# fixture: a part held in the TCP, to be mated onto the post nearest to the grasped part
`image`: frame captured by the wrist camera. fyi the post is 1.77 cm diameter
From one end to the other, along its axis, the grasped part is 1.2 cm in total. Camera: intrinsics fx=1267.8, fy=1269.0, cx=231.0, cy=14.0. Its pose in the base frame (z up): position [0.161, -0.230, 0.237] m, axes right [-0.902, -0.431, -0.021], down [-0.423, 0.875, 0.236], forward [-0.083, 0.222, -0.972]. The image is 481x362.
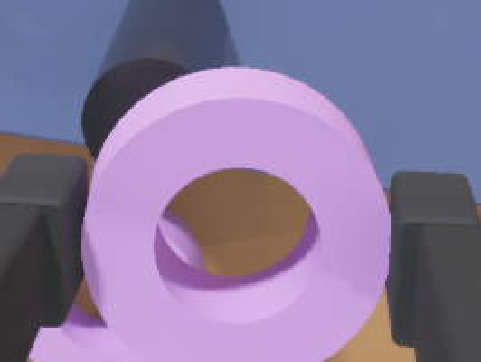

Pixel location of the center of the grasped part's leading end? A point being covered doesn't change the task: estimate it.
x=233, y=205
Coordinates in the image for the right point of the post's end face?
x=216, y=133
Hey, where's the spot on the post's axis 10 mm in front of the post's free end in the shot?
x=142, y=149
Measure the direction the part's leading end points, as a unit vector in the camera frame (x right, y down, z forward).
[-0.04, -0.24, 0.97]
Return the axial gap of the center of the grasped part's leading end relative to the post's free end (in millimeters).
10.6 mm
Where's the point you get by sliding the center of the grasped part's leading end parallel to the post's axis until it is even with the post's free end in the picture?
x=234, y=174
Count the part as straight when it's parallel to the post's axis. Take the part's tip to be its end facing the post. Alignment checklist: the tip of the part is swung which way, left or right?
left
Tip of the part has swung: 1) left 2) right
1
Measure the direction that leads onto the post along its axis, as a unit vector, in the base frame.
[0.00, 0.00, -1.00]
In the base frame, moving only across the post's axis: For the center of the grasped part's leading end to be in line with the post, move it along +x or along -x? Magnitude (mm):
+x, 13.0 mm
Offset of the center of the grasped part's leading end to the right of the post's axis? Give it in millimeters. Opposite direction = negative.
12.1
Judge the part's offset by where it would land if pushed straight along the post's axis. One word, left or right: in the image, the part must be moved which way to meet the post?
left
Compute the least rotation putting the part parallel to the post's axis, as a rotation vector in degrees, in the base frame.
[-1, 3, 0]
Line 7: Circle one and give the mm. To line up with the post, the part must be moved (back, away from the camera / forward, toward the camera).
Forward, toward the camera, 5.1 mm
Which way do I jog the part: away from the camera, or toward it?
toward
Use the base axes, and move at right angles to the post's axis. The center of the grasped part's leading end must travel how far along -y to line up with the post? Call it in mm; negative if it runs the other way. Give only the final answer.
1.4
